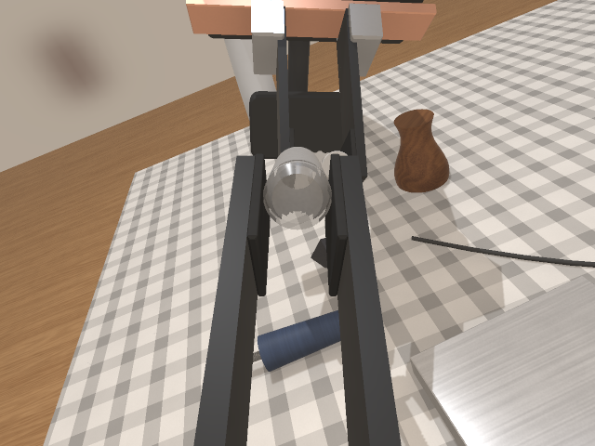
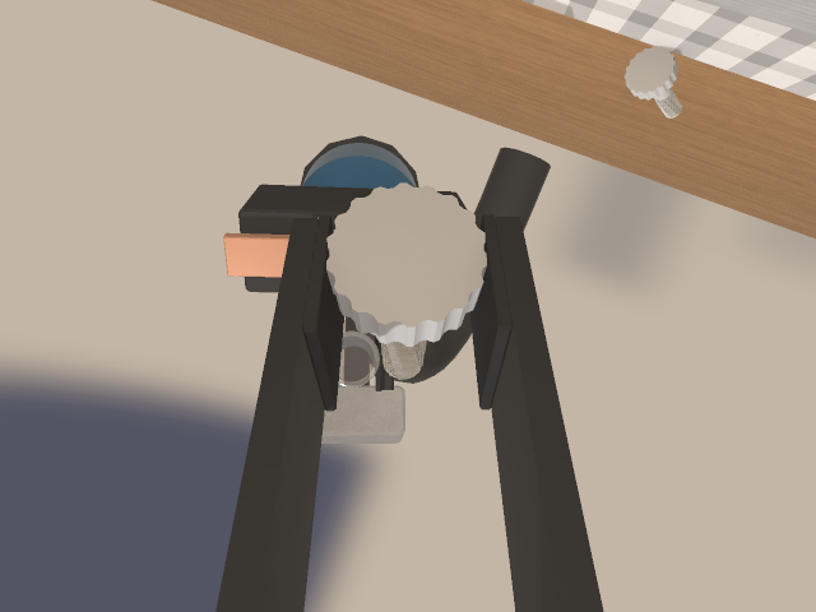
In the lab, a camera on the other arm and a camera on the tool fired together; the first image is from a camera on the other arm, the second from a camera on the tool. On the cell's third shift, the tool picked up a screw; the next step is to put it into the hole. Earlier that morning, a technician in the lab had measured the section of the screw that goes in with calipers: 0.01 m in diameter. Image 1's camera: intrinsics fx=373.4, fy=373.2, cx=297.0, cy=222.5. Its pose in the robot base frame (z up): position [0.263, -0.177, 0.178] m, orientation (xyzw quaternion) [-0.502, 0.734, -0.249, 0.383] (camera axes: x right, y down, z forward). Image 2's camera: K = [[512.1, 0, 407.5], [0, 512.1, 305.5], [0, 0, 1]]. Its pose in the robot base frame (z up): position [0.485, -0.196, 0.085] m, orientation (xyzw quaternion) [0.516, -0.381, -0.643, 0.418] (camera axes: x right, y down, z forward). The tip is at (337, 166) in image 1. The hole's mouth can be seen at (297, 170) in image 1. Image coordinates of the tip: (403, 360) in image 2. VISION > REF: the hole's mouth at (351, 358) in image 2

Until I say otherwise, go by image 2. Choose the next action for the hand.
Swing the screw's tail end 4° to the right and 14° toward the bottom of the picture, pivoting on its tip. Move the screw 12.5 mm to the left and 0.6 mm toward the top of the picture. Then push it straight in.
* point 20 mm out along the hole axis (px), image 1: (297, 162)
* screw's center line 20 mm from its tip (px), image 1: (327, 172)
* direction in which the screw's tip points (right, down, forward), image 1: [0.07, 0.03, -1.00]
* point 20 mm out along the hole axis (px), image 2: (349, 353)
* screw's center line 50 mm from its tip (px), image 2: (406, 262)
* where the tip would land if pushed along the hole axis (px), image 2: (401, 361)
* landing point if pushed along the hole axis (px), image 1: (339, 168)
